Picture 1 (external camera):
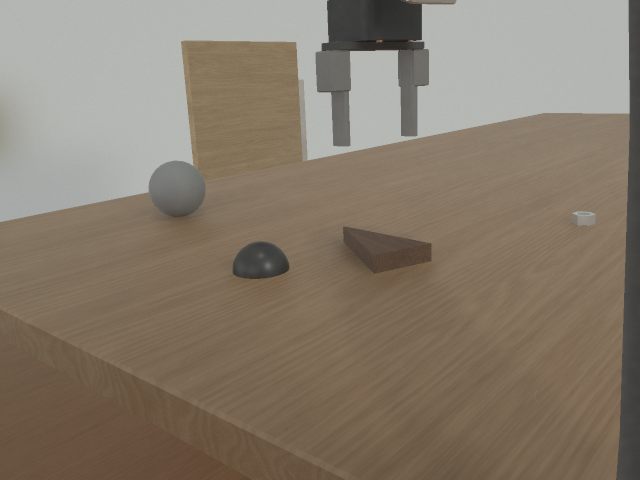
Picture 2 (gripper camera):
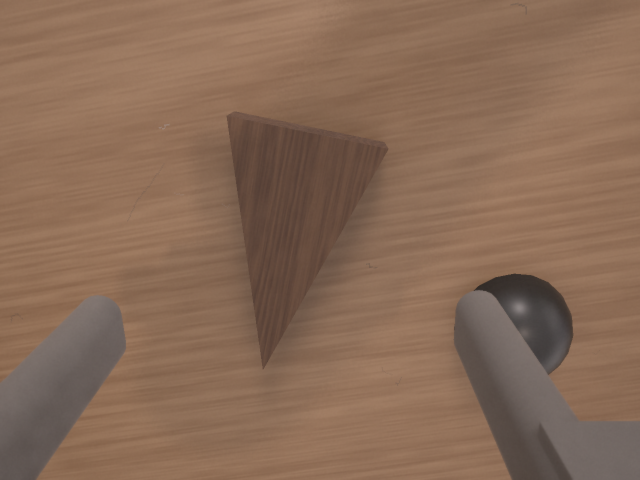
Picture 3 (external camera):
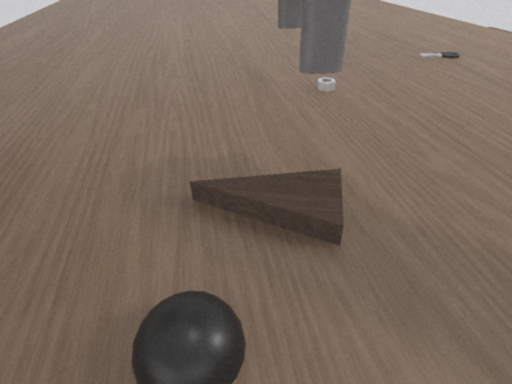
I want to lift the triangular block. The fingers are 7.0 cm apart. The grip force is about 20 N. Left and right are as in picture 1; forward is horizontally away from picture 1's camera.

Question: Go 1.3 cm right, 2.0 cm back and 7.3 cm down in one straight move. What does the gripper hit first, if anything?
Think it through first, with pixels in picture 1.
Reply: Path of the gripper's tip: (377, 140) to (397, 231)
Height above the table: 10.3 cm to 3.0 cm
Nothing is in the way.
Answer: Nothing
